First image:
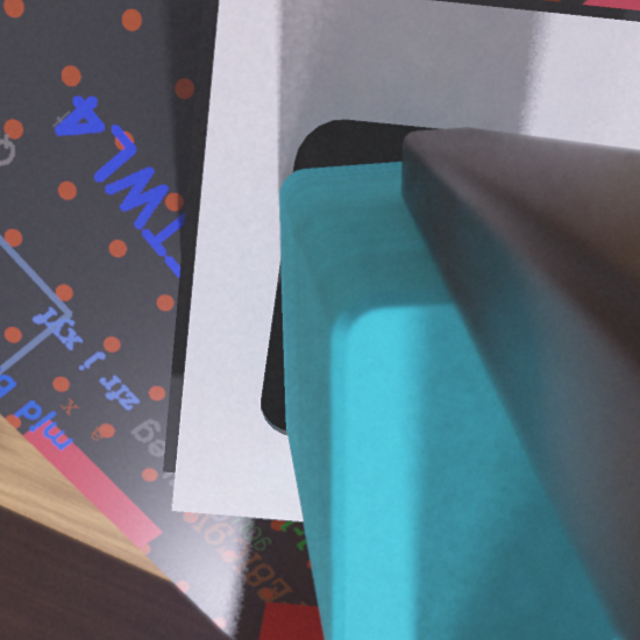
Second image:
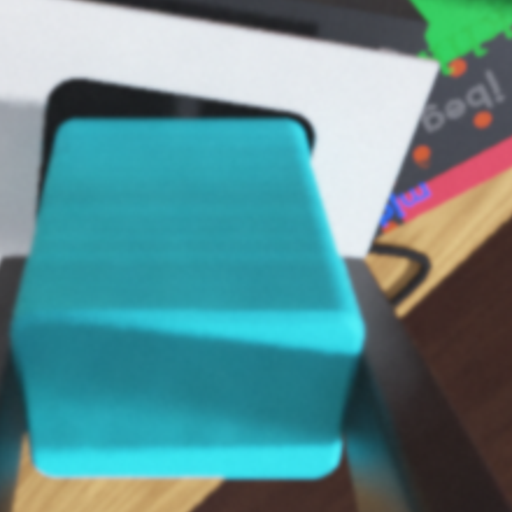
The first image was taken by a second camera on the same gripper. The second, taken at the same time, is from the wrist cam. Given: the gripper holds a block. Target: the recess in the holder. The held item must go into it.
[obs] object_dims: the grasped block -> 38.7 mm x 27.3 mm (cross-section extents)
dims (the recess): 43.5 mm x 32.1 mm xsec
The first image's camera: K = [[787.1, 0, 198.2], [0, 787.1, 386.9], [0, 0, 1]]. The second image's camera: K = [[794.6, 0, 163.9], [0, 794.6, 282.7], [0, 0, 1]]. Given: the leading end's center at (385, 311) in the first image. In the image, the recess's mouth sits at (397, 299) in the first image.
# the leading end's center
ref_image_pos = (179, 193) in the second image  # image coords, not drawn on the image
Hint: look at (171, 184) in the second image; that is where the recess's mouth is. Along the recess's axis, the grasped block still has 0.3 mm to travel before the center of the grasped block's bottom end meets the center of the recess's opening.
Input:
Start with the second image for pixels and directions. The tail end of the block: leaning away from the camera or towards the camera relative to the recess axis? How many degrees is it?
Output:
0°
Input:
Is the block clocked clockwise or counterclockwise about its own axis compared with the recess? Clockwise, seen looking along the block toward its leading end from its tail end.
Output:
counterclockwise
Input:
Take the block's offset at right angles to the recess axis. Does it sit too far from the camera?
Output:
Yes.
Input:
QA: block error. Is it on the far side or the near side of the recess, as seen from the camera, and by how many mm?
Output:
Far side, 2 mm
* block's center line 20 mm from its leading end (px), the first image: (421, 373)
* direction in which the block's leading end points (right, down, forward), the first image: [0.01, -0.43, 0.90]
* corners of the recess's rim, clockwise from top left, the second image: (47, 70), (326, 115), (275, 279), (32, 245)
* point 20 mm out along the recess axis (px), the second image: (172, 252)
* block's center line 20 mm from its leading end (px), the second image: (181, 263)
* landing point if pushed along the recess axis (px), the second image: (179, 192)
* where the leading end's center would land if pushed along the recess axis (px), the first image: (384, 310)
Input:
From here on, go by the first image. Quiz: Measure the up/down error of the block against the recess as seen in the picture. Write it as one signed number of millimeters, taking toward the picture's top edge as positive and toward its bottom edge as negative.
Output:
-1 mm
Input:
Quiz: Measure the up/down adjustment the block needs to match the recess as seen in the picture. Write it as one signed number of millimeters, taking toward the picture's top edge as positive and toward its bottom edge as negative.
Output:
+1 mm
